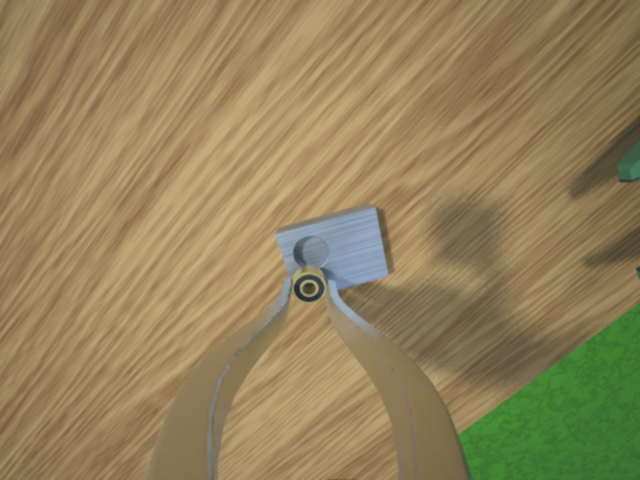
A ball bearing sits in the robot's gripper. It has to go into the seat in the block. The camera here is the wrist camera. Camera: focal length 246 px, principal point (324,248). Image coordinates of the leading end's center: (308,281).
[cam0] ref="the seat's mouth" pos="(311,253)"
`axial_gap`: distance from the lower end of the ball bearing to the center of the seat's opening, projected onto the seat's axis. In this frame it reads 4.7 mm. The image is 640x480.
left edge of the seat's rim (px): (293,254)
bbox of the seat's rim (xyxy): [293, 236, 328, 269]
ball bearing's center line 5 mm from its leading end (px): (309,285)
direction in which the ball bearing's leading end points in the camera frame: [-0.07, -0.32, 0.95]
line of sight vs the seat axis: 20°
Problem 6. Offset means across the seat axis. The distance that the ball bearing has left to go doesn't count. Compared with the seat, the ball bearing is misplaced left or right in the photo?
Left
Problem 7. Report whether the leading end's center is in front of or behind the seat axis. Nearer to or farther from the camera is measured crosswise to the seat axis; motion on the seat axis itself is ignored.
behind
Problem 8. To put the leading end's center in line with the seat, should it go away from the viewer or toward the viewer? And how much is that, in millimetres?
15 mm toward
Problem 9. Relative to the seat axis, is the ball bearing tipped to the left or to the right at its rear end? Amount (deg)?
0°
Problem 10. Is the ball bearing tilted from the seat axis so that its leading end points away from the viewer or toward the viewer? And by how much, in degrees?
0°
